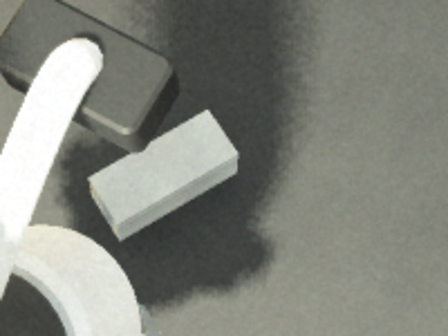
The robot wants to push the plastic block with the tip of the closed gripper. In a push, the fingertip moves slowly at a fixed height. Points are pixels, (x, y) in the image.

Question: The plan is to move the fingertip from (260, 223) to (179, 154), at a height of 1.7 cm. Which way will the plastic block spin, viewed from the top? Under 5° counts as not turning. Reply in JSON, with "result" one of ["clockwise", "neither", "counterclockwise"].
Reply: {"result": "counterclockwise"}
